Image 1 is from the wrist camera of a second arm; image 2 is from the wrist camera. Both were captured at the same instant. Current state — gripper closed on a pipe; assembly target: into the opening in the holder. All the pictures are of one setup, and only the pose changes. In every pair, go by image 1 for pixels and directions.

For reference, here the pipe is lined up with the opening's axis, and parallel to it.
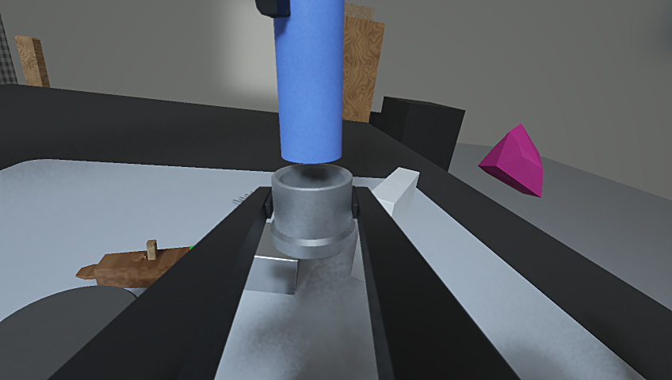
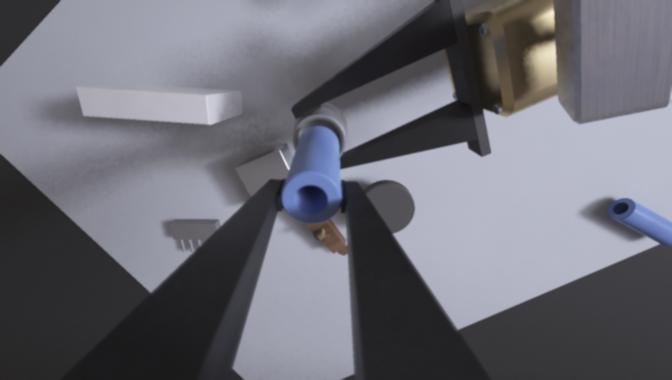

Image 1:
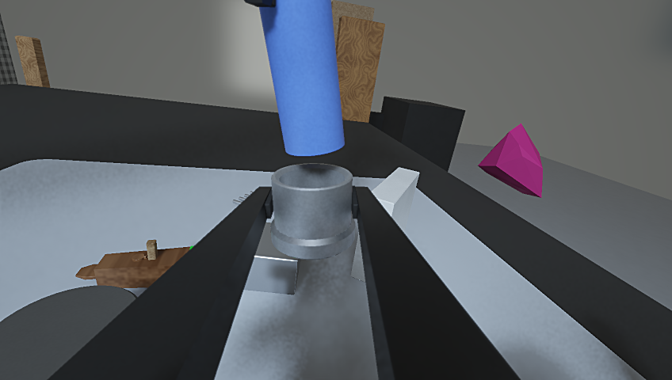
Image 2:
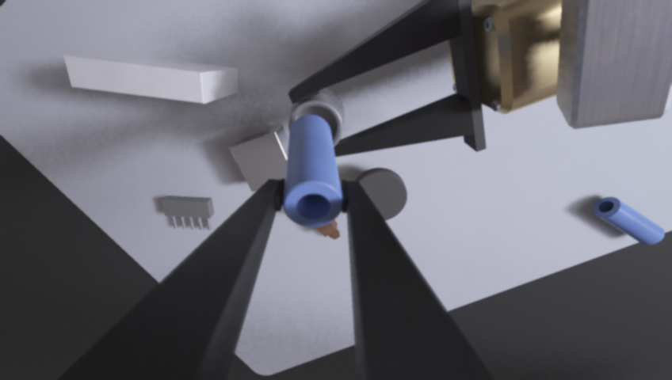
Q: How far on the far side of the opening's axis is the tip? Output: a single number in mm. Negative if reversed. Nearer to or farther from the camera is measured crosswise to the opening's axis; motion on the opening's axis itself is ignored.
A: 1.6
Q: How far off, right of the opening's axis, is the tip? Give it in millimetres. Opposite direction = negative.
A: 1.1
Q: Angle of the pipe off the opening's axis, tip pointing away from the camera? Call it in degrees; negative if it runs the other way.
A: 2.7

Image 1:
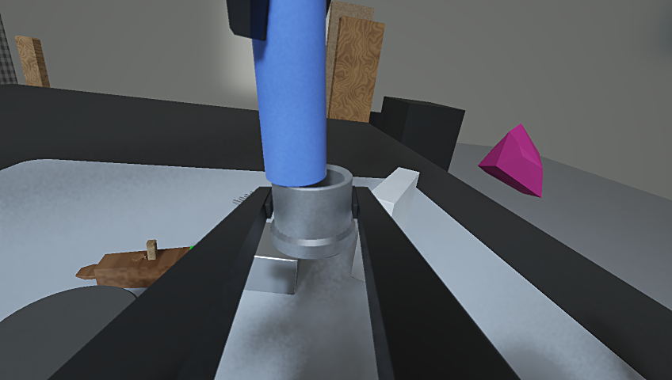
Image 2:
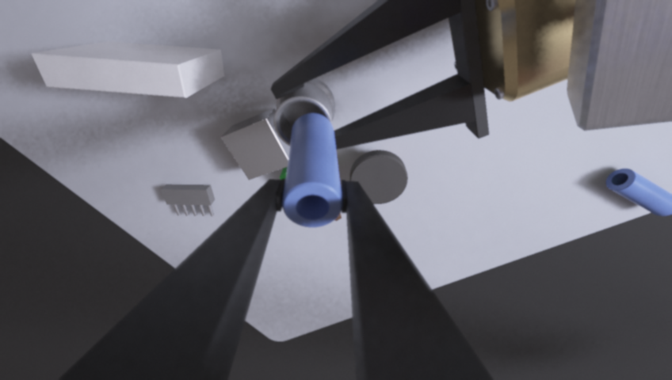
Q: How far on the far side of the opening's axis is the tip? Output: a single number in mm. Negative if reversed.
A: -2.5
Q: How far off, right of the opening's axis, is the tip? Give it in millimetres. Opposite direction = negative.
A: -5.1
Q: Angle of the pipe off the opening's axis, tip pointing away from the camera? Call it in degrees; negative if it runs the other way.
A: 3.7

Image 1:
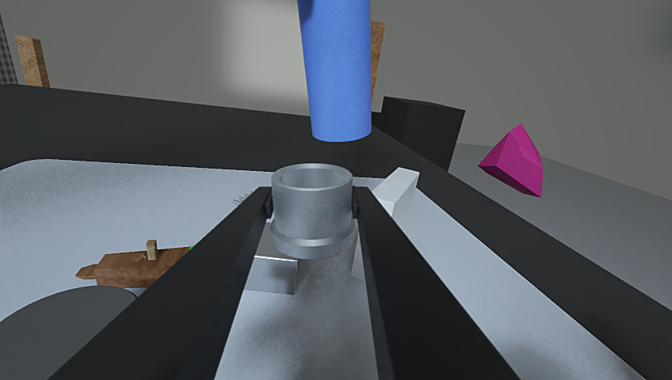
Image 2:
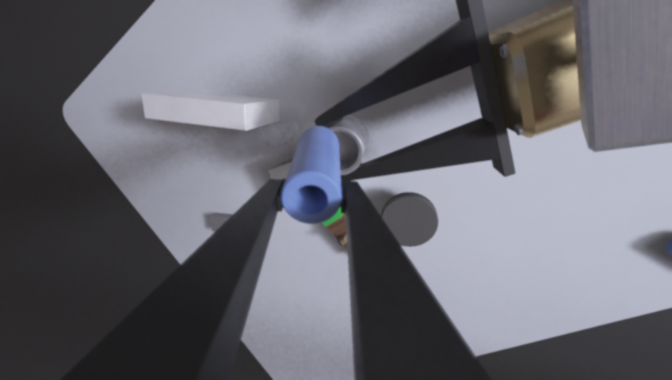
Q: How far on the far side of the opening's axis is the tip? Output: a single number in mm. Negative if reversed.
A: 3.5
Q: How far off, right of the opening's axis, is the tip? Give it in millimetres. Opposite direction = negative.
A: 9.6
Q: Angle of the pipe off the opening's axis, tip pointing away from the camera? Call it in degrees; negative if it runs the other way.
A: 8.4

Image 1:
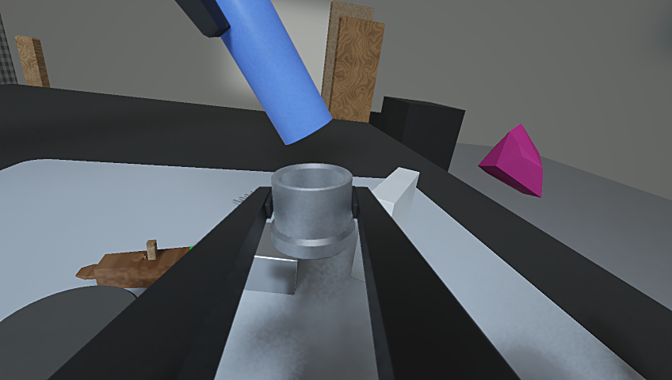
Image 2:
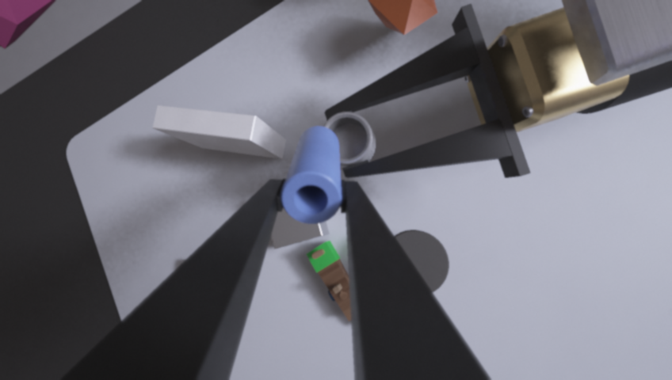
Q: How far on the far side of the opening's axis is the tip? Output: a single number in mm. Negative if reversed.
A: 12.8
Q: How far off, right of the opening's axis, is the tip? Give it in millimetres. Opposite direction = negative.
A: -0.9
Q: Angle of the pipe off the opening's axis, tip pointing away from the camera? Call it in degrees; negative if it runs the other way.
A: -3.0

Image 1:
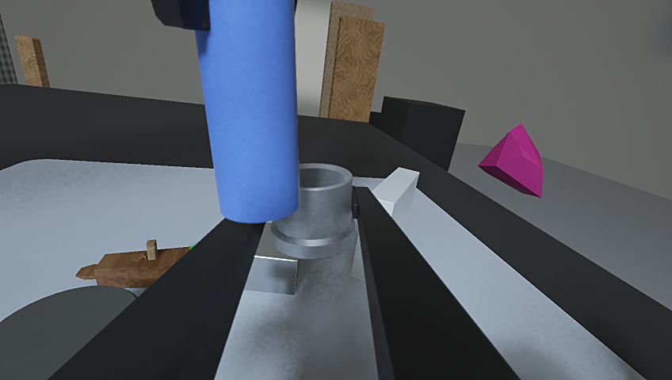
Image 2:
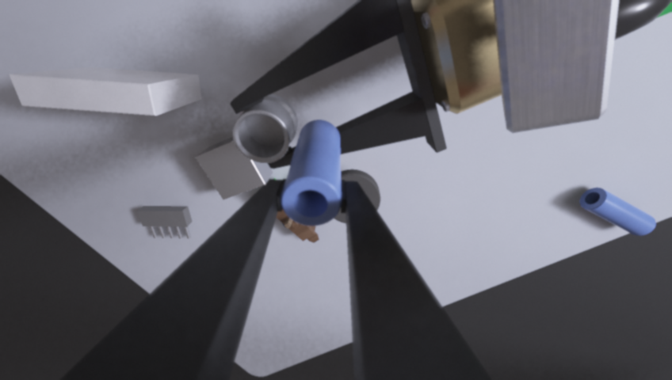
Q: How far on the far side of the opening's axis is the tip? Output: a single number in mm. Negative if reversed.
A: -23.0
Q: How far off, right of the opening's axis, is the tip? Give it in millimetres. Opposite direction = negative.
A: -14.6
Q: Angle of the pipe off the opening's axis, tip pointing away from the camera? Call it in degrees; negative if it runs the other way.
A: -0.2
